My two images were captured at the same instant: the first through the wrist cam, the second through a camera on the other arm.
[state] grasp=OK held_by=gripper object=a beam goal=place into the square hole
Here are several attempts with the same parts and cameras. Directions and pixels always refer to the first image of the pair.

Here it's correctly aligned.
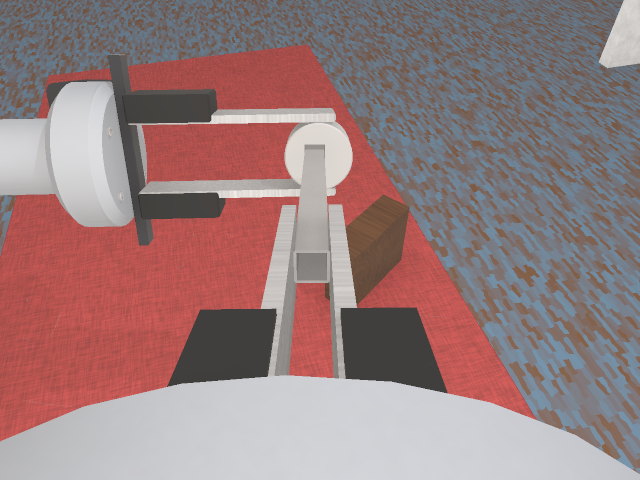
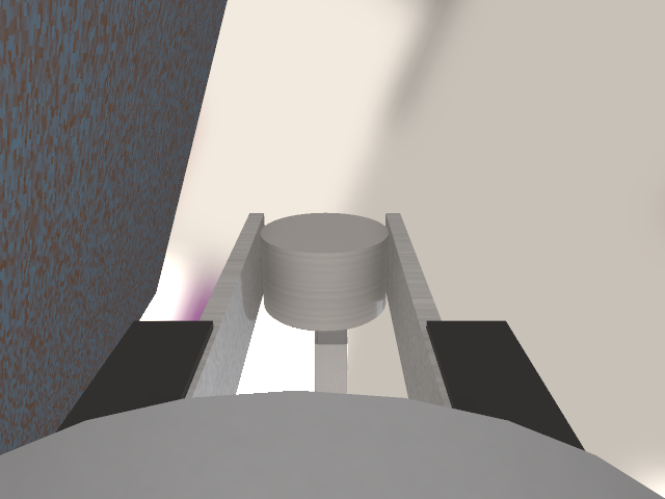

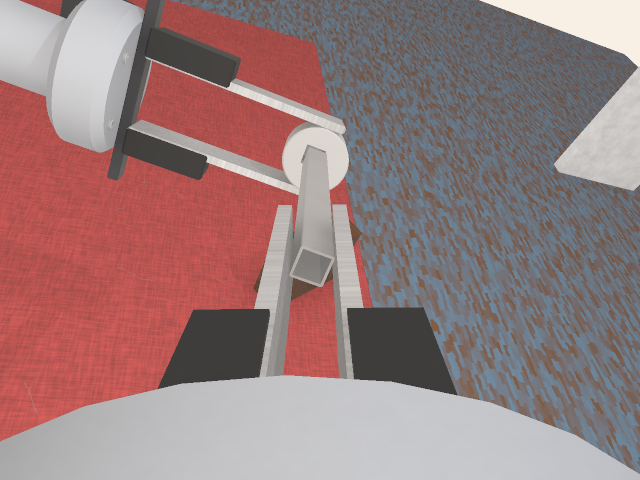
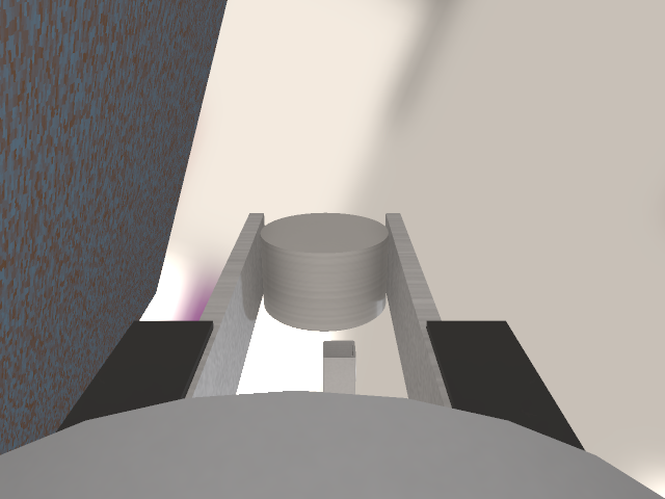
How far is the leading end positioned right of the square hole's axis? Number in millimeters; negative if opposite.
0.9
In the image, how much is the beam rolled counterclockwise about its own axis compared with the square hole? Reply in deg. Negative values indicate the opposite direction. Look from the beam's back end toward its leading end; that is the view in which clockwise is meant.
0
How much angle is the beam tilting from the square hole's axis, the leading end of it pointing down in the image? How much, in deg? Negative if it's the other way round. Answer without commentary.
0
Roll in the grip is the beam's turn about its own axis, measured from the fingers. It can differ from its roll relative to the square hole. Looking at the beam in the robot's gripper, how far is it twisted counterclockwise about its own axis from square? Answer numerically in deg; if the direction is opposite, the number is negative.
-22
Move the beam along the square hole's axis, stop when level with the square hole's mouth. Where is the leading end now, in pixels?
[314, 152]
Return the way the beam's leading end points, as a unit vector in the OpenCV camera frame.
[0.00, -0.39, 0.92]

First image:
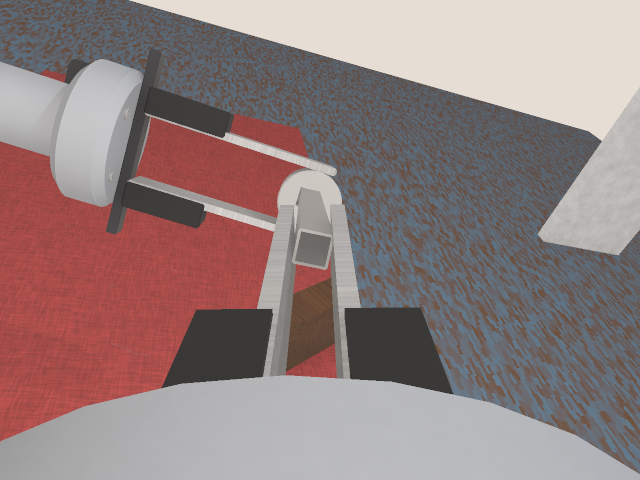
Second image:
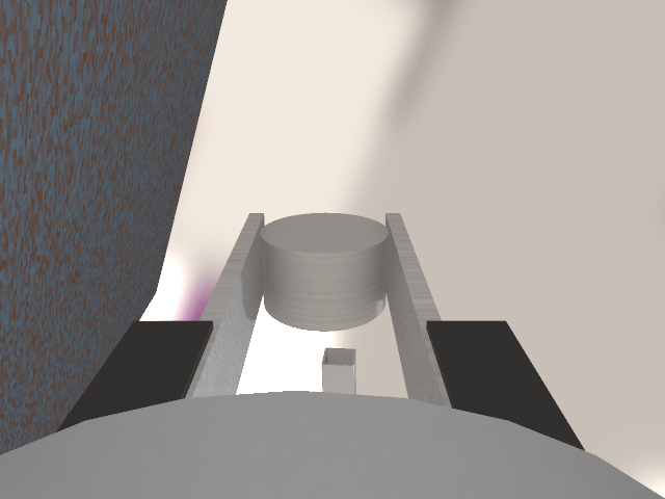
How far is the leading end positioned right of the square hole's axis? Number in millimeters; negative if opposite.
0.8
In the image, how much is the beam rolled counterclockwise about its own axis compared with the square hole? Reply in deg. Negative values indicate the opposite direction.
6
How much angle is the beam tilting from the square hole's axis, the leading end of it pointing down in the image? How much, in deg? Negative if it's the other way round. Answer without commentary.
1
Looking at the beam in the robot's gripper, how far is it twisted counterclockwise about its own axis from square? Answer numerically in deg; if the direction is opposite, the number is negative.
-13
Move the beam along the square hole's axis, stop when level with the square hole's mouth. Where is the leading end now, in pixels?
[308, 194]
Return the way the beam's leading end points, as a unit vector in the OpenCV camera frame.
[-0.03, -0.19, 0.98]

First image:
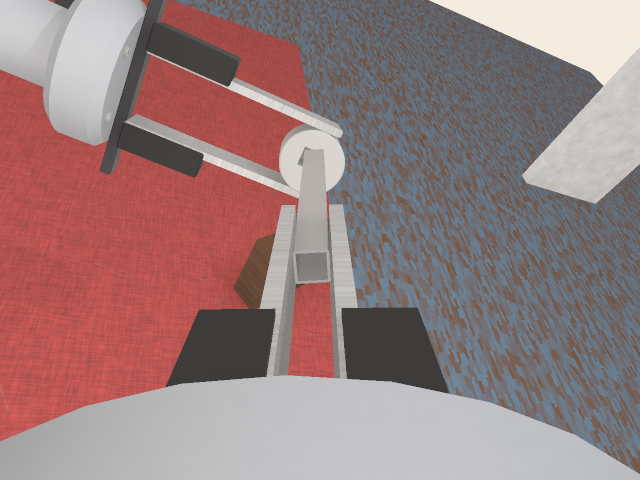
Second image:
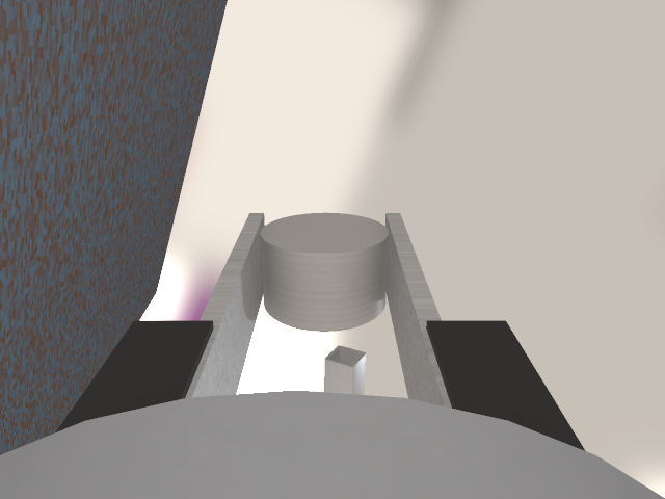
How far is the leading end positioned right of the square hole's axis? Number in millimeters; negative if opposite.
1.9
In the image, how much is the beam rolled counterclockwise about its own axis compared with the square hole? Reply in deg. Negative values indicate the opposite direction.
28
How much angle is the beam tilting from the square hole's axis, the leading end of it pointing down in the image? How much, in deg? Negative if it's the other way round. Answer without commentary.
0
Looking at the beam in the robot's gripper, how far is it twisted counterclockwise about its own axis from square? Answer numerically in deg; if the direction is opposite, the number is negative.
3
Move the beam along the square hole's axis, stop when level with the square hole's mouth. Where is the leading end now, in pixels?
[313, 151]
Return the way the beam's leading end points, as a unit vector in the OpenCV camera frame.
[0.00, -0.39, 0.92]
